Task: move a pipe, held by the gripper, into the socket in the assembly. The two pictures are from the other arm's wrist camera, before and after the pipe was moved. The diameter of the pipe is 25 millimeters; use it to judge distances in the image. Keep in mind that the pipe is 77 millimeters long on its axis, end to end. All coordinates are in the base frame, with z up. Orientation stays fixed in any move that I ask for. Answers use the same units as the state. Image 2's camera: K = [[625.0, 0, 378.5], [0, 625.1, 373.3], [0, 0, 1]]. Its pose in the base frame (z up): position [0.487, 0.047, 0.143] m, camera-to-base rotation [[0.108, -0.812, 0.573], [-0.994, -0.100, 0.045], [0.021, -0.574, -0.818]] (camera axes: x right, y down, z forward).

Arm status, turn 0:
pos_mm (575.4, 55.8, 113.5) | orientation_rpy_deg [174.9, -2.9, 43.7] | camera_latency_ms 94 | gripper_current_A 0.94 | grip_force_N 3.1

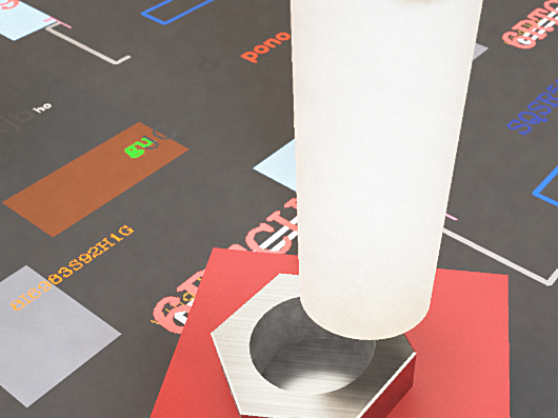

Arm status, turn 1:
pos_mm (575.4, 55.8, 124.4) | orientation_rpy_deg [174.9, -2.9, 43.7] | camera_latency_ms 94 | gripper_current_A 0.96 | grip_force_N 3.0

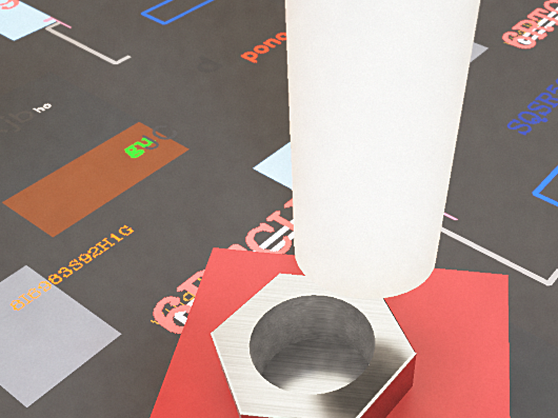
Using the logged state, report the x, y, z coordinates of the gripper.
(575.4, 55.8, 124.4)

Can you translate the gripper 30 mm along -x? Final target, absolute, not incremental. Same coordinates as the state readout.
(545.4, 55.8, 124.4)
